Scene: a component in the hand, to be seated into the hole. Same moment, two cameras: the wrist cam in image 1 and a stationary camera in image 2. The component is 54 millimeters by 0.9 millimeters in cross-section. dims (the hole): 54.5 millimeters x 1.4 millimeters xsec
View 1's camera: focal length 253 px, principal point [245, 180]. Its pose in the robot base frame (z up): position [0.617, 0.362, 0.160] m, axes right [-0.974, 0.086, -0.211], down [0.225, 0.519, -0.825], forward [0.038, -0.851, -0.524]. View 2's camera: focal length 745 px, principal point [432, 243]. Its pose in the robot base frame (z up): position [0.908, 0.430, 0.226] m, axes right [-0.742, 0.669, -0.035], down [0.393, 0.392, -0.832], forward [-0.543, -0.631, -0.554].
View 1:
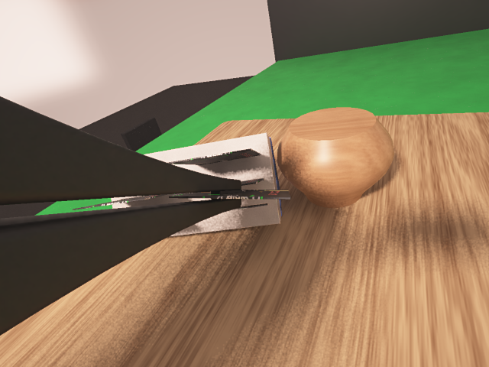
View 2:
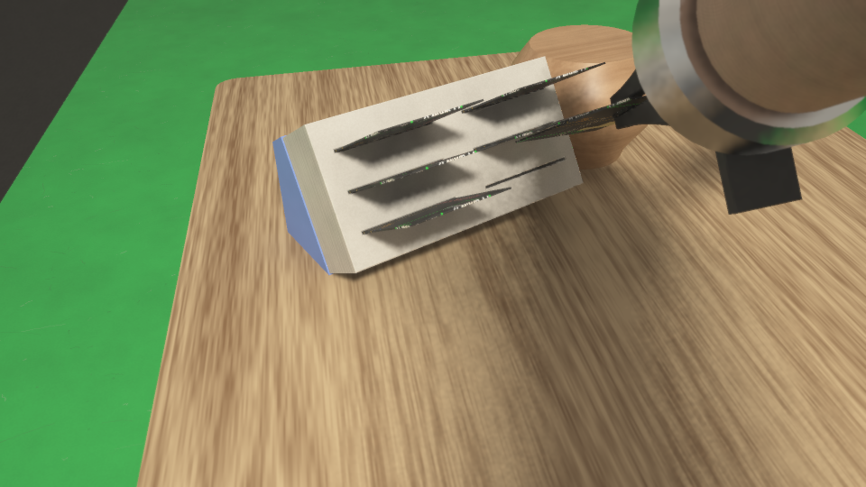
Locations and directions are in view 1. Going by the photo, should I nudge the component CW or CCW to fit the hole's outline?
Nudge it 8.4° CCW.

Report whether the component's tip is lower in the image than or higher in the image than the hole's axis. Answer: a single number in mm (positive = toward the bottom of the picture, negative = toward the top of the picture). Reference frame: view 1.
-16.2

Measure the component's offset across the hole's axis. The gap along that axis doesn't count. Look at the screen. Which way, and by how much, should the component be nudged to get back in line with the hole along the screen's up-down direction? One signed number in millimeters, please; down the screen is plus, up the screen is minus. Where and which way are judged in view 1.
+16.2 mm

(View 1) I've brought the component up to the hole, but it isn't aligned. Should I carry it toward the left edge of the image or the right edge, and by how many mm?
The left edge, 15.8 mm

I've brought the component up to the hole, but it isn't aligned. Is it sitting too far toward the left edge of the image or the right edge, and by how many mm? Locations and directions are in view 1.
The right edge, 15.8 mm
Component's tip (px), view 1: [252, 190]
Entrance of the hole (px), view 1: [234, 208]
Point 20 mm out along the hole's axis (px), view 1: [229, 212]
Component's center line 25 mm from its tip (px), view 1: [247, 191]
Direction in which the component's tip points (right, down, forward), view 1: [0.15, 0.00, 0.99]
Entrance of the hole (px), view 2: [526, 172]
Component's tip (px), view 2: [556, 135]
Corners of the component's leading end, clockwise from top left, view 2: [517, 141], [592, 129], [593, 131], [517, 142]
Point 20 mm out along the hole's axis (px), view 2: [548, 167]
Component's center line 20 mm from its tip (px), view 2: [579, 127]
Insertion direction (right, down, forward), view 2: [-0.46, 0.04, 0.89]
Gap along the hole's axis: 10.0 mm
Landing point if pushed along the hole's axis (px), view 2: [545, 139]
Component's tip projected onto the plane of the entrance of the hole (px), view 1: [253, 189]
